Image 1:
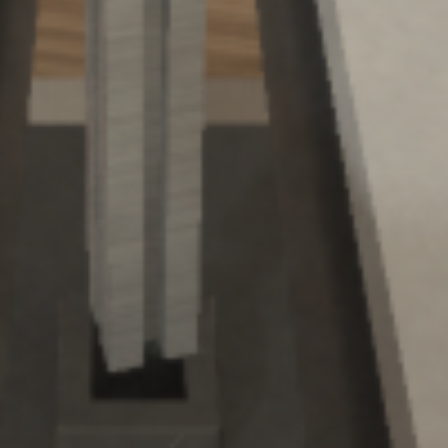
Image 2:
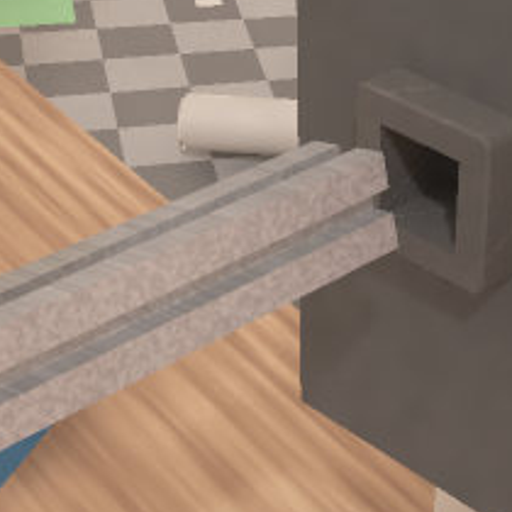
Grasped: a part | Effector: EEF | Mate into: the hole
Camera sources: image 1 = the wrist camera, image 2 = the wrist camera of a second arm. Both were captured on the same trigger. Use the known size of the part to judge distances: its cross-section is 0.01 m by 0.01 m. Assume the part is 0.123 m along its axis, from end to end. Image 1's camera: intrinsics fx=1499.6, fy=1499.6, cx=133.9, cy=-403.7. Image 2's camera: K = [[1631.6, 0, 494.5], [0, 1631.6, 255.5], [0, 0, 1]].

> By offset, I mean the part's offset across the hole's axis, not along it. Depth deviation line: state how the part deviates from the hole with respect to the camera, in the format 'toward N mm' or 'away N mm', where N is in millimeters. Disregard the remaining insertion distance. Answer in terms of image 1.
toward 2.7 mm
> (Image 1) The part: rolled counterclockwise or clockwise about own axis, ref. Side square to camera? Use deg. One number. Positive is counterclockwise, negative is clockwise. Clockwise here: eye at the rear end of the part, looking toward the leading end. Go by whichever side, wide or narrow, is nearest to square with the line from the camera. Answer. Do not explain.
15
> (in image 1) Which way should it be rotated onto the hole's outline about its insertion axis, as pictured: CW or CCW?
CW
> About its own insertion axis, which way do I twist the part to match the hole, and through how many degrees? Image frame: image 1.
Clockwise, through 14 degrees.
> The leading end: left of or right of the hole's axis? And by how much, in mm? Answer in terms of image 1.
right, 0.4 mm
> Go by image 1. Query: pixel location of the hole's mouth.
(138, 357)
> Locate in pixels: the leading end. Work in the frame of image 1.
(142, 324)
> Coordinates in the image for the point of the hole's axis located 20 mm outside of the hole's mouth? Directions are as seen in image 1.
(138, 231)
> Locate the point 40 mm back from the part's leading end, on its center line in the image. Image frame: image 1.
(143, 46)
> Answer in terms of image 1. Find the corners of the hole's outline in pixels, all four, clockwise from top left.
(91, 316), (184, 316), (187, 400), (89, 400)
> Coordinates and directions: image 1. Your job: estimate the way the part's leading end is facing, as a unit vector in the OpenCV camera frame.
[0.00, 0.91, 0.41]
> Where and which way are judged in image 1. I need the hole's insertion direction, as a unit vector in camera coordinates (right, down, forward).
[0.00, 0.91, 0.41]
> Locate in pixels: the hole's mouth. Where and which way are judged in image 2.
(417, 189)
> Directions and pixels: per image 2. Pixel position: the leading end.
(356, 193)
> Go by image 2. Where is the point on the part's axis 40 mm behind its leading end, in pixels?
(14, 353)
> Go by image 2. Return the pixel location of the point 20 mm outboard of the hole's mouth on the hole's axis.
(273, 259)
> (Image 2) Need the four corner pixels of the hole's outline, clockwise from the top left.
(380, 123), (459, 161), (454, 256), (378, 216)
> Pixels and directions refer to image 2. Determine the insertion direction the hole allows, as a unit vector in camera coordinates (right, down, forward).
[0.66, -0.36, 0.66]
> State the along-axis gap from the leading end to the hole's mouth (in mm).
8.5 mm
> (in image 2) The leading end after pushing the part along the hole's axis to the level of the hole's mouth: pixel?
(415, 165)
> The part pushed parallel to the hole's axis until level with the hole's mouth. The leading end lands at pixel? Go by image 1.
(142, 377)
